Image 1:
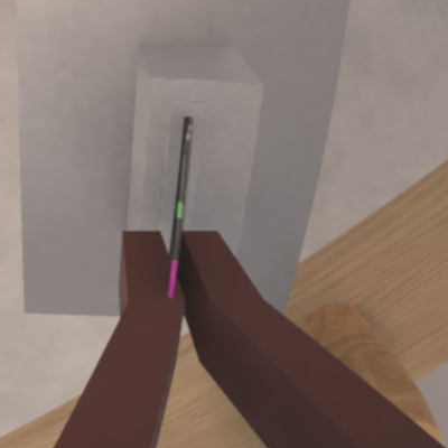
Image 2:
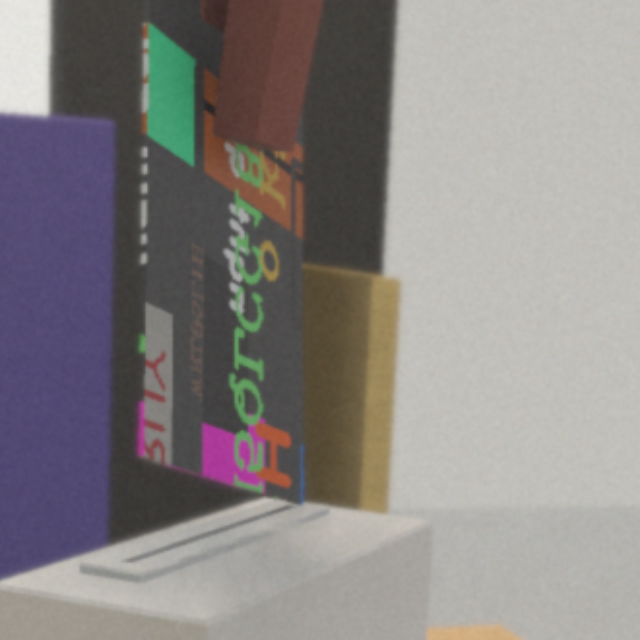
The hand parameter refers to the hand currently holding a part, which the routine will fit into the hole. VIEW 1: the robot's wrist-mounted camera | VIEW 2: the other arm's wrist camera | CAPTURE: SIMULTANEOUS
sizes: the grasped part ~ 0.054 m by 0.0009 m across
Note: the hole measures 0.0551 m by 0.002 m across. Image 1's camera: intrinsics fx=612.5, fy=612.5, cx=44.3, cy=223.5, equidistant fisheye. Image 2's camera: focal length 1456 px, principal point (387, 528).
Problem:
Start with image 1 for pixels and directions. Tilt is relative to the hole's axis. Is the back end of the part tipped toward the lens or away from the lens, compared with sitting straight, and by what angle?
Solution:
Toward the lens, 19.1°

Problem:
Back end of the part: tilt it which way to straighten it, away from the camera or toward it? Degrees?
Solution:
Away from the camera, 19.1°

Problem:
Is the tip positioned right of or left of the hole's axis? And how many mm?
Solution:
1.3 mm right

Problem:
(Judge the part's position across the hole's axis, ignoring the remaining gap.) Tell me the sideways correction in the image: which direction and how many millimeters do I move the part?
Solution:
Left, 1.3 mm

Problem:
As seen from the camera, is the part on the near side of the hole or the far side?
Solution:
near

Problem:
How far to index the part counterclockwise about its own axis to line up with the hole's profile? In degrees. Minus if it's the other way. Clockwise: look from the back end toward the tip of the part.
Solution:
0.1

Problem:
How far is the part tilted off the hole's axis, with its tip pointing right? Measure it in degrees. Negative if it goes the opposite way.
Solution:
4.9

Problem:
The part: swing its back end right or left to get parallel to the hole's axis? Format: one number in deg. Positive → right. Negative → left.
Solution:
4.9

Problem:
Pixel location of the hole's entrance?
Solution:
(178, 196)

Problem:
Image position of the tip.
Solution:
(184, 203)

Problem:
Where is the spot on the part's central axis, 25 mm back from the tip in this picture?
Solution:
(182, 222)

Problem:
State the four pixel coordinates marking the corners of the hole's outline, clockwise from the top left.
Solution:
(183, 117), (190, 118), (173, 265), (167, 265)

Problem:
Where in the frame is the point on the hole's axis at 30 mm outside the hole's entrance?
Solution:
(191, 247)

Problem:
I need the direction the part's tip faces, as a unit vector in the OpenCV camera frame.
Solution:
[0.25, -0.24, 0.94]

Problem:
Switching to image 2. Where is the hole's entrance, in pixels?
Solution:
(218, 530)

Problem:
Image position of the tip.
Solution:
(229, 483)

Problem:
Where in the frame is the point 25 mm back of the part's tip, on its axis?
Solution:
(230, 336)

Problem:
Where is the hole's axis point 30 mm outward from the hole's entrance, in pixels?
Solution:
(224, 348)

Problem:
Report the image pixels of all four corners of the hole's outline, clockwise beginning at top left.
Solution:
(122, 560), (287, 505), (296, 506), (133, 562)

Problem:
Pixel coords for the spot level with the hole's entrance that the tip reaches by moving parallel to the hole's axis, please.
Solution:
(228, 529)

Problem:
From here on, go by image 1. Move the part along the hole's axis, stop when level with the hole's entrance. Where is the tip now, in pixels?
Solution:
(181, 191)

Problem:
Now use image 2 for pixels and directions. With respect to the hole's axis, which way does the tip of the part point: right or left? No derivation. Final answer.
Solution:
Right

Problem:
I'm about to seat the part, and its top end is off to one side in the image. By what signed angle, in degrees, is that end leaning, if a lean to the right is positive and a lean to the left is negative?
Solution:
-1.7°

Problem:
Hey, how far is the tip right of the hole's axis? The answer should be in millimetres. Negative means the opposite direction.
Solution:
1.6
